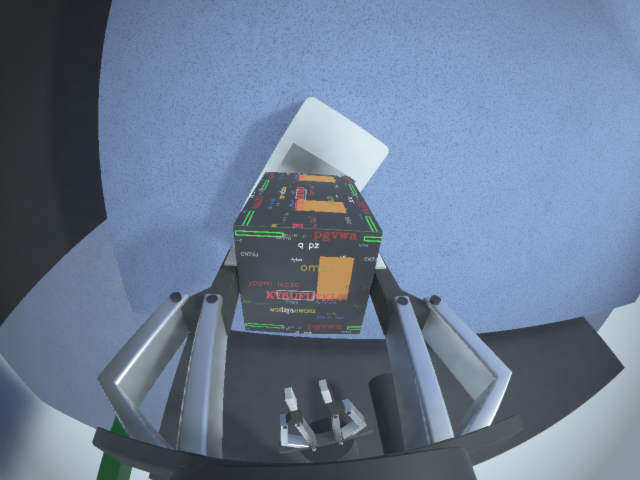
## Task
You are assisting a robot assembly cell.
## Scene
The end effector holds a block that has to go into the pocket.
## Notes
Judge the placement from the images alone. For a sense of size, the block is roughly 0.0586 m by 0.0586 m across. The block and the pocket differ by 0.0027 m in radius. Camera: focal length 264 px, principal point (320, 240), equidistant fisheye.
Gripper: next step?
Twist the block 28.3 deg clockwise, as seen from its tail end. Then push it straight in.
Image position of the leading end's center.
(305, 212)
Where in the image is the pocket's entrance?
(305, 192)
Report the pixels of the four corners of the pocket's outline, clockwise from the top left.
(293, 142), (355, 181), (317, 236), (257, 204)
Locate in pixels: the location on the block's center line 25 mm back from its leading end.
(305, 227)
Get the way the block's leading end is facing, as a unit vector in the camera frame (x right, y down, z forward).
[-0.04, -0.47, 0.88]
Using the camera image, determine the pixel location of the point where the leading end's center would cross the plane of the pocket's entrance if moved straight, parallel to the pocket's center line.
(304, 193)
